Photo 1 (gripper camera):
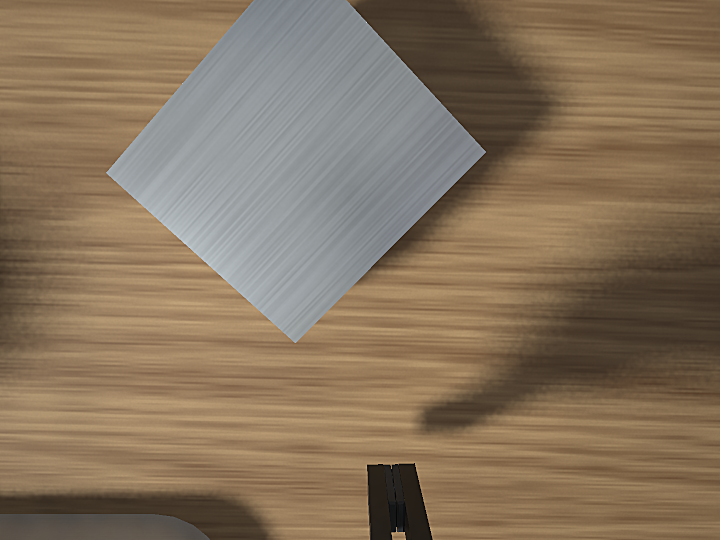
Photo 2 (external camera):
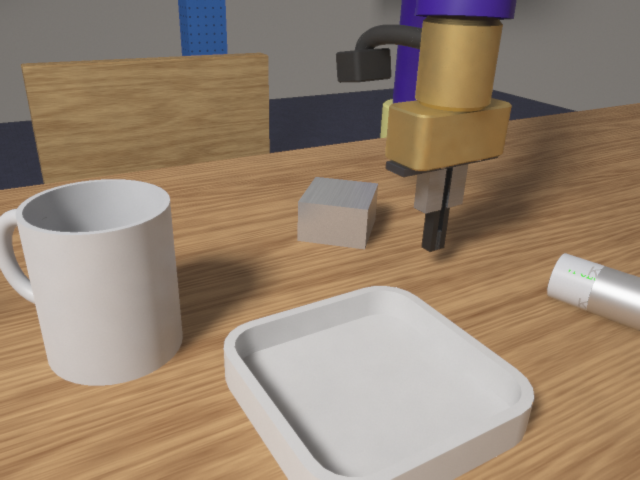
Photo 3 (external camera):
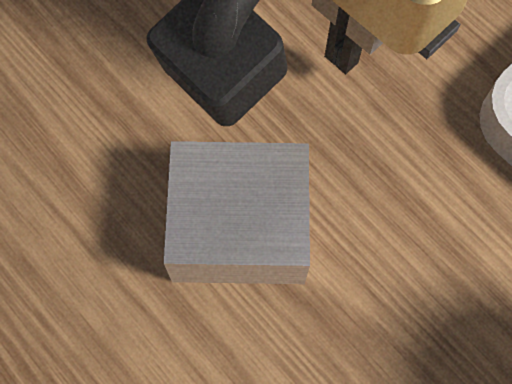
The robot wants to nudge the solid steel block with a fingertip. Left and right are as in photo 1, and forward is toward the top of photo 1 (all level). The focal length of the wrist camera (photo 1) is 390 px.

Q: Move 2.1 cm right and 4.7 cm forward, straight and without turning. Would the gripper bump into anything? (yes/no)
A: no
